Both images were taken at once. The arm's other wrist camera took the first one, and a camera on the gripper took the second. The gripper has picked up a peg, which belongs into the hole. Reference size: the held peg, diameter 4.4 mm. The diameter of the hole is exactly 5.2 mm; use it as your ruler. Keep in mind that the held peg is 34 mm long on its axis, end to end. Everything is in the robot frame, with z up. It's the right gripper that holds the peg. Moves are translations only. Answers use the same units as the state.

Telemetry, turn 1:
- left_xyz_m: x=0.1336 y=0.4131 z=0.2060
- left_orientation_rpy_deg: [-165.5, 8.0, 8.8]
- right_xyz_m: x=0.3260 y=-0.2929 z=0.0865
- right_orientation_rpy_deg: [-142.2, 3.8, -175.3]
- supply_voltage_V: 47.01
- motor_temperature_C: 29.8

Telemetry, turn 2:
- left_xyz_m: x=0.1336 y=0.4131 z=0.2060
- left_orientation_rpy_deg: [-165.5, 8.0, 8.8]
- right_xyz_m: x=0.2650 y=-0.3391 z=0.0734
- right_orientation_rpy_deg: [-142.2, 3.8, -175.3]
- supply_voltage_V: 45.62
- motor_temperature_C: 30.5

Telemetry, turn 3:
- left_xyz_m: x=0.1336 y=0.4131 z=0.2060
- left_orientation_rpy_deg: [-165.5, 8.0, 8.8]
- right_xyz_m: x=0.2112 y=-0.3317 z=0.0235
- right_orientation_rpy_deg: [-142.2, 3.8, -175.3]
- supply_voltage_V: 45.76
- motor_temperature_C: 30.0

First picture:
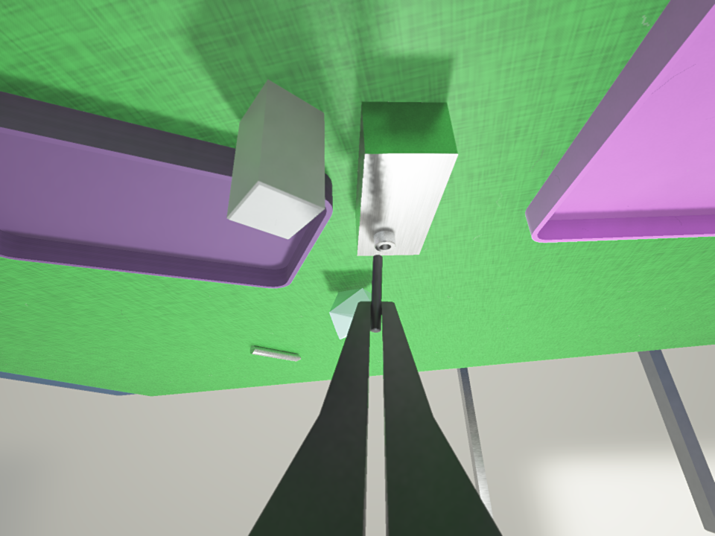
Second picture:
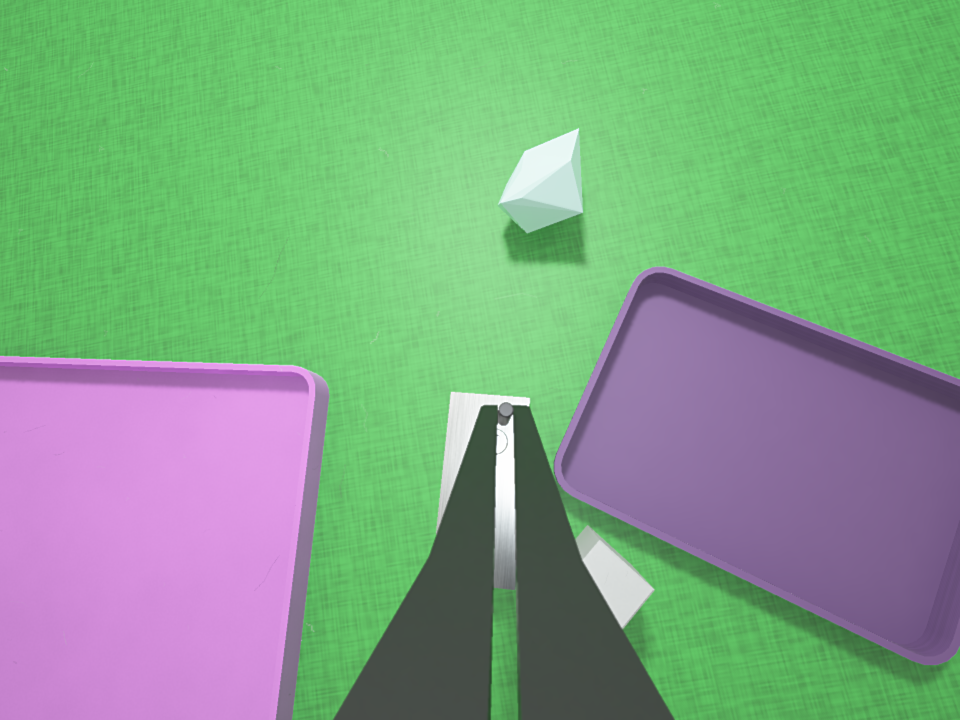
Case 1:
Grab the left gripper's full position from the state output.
x=0.1336 y=0.4131 z=0.2060
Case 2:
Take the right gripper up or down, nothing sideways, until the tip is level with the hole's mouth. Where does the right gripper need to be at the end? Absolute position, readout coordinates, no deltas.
x=0.2112 y=-0.3317 z=0.0232
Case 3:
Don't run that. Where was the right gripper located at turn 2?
x=0.2650 y=-0.3391 z=0.0734
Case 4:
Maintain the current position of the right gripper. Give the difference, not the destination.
x=0.0000 y=0.0000 z=0.0000
